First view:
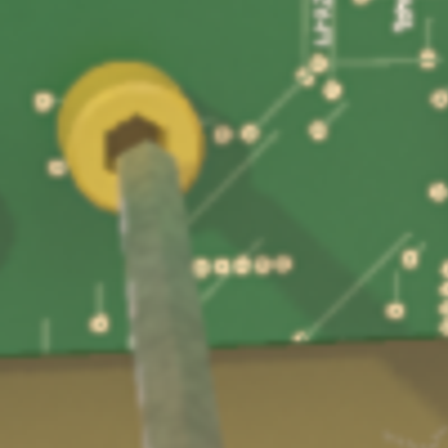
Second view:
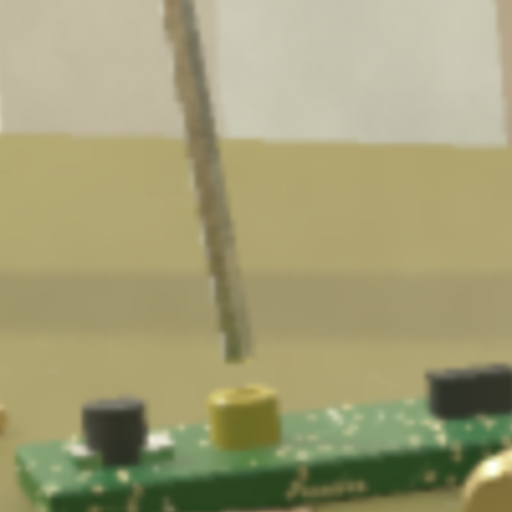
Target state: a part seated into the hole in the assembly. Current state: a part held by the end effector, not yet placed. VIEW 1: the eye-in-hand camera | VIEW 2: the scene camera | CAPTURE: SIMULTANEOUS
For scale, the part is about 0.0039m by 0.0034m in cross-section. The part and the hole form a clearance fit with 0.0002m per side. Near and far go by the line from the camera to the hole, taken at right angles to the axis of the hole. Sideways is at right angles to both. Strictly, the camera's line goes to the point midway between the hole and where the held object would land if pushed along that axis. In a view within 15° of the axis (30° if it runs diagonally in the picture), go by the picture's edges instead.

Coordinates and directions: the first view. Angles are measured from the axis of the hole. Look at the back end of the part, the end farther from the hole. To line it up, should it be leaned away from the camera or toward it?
Toward it
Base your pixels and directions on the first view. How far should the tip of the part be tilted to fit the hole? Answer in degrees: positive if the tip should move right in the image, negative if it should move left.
-7°
